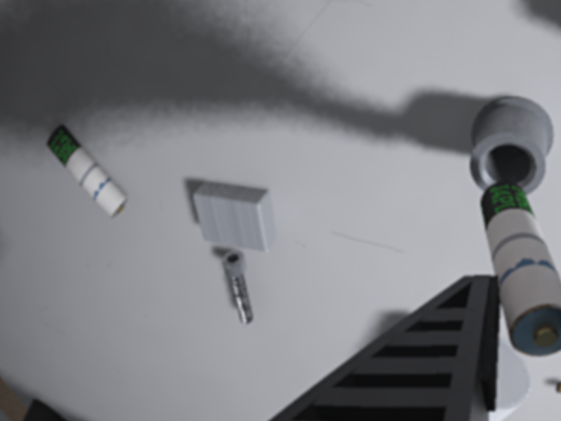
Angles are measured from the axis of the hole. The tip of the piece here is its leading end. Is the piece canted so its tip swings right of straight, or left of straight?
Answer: Left

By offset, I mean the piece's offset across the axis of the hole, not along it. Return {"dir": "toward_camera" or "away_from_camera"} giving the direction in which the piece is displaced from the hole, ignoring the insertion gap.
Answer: {"dir": "away_from_camera"}

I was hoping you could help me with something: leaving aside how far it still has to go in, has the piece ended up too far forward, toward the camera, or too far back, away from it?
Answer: back

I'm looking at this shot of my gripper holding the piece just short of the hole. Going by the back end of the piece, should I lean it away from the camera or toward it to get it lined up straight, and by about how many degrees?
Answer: Away from the camera, 9°

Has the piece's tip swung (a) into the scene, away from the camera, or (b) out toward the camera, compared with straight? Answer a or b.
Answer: a

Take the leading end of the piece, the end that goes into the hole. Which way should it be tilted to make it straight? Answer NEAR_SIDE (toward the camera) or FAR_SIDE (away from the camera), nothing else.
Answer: NEAR_SIDE
